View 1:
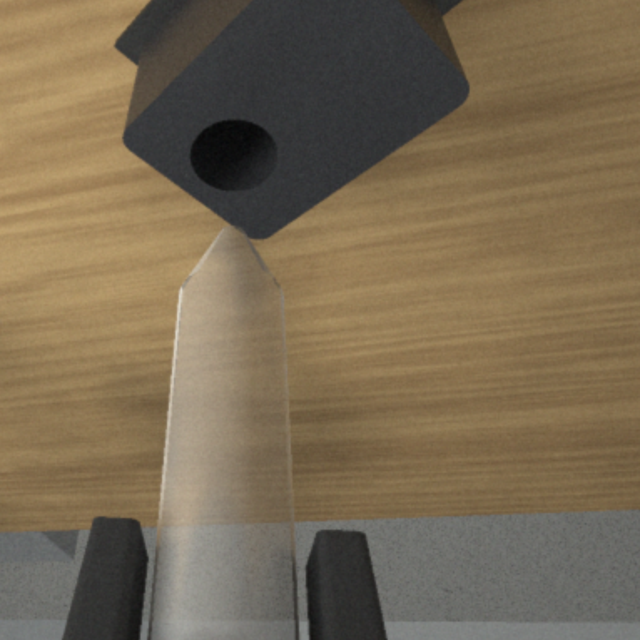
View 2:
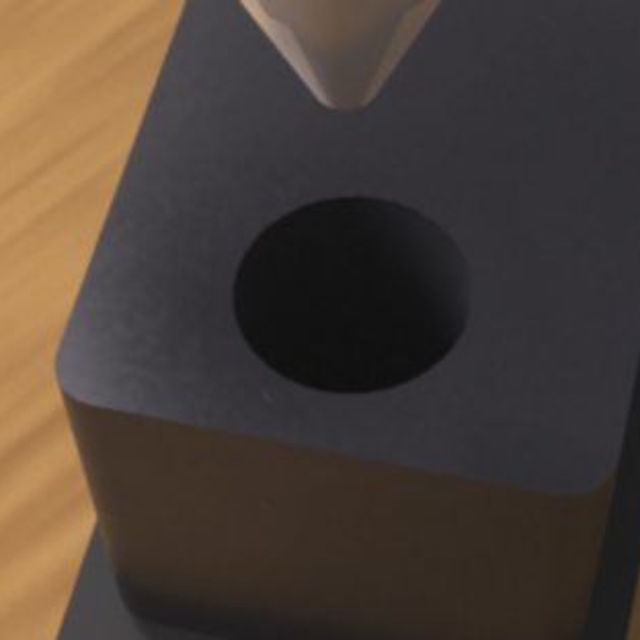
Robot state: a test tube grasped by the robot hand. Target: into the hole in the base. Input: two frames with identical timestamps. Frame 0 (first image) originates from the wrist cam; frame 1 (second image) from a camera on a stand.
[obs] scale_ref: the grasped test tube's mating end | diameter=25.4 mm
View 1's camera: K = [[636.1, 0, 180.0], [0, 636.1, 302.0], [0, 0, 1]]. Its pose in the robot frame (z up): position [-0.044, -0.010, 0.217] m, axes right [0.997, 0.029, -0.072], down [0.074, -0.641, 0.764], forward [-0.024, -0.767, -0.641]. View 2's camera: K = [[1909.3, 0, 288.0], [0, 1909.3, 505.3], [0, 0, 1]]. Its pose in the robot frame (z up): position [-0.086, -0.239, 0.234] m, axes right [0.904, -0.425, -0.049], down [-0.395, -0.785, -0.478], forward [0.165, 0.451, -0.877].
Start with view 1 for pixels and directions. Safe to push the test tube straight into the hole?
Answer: Yes. It's lined up and straight, so guide it straight in.
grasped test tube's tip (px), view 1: [232, 234]
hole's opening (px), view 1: [233, 157]
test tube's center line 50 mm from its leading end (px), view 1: [228, 394]
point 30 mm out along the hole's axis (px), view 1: [231, 225]
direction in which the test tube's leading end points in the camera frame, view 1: [0.07, -0.76, 0.64]
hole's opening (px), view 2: [352, 292]
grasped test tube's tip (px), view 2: [345, 83]
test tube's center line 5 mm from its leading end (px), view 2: [344, 47]
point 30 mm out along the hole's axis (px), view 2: [346, 113]
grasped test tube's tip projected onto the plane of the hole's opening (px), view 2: [352, 288]
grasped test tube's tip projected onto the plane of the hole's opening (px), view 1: [234, 156]

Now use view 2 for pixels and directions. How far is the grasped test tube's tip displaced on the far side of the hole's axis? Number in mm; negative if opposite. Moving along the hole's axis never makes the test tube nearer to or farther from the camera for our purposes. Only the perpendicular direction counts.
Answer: 0.5
